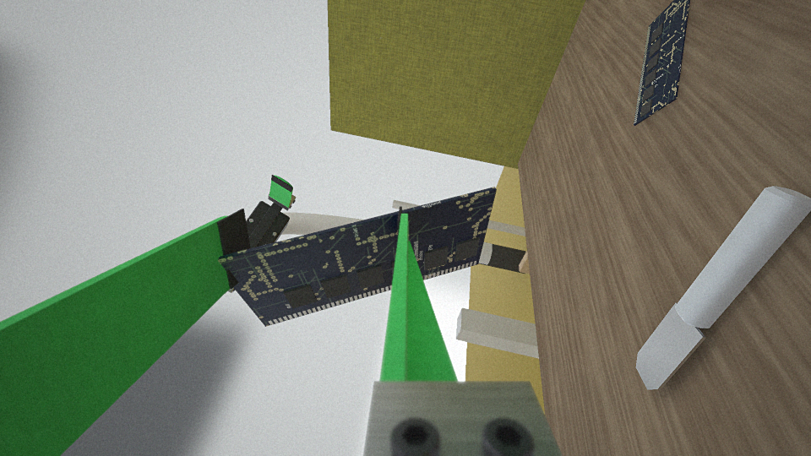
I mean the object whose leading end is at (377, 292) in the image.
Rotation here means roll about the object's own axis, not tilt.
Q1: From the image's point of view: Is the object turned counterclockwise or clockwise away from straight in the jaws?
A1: Counterclockwise
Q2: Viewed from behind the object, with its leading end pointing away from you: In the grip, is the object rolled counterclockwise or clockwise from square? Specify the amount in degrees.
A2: 18° counterclockwise
